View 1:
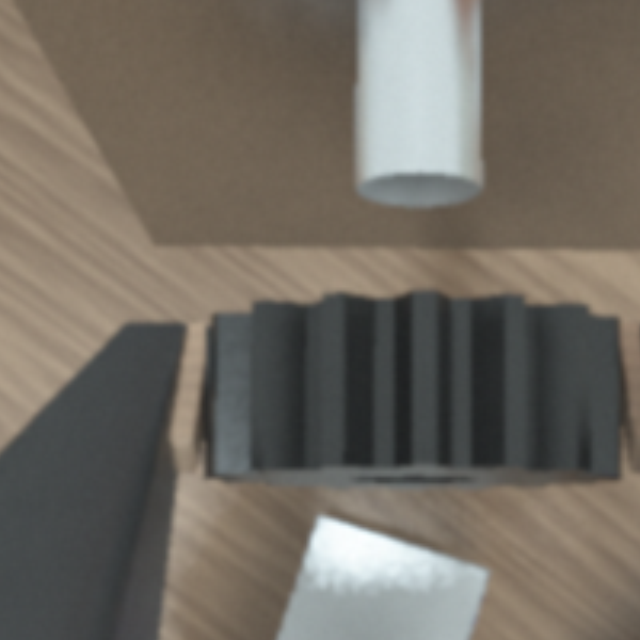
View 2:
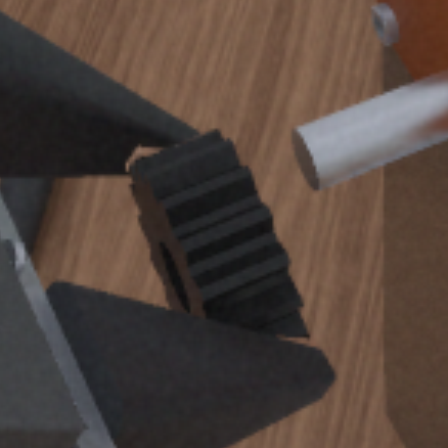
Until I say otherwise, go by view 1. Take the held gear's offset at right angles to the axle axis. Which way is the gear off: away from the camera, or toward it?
away

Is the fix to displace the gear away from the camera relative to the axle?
No

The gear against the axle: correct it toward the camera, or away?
toward the camera
